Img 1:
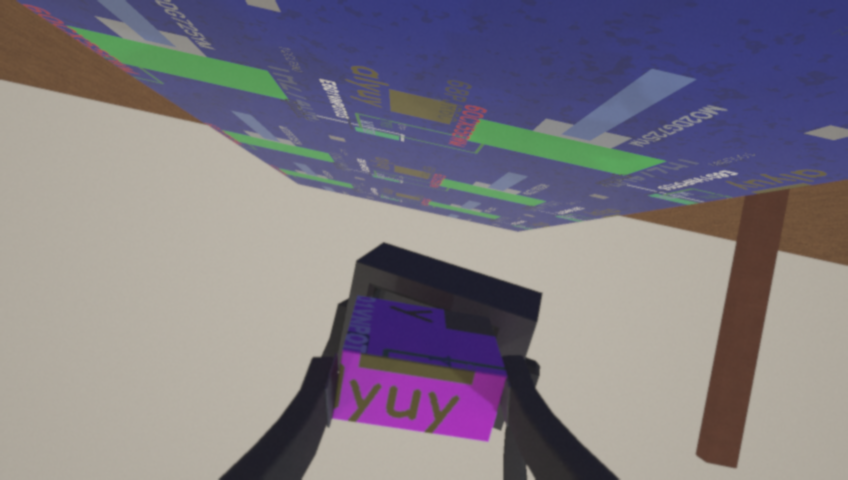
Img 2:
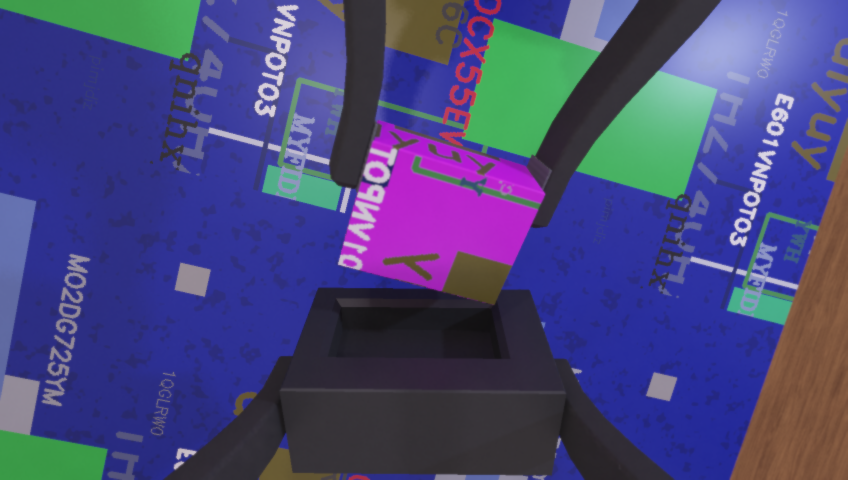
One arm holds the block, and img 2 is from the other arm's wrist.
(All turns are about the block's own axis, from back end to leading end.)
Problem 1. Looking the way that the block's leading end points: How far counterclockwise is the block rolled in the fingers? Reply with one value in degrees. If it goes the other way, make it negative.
-10.6
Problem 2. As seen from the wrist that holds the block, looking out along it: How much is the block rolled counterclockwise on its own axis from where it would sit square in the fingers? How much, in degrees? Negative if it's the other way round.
-10.6
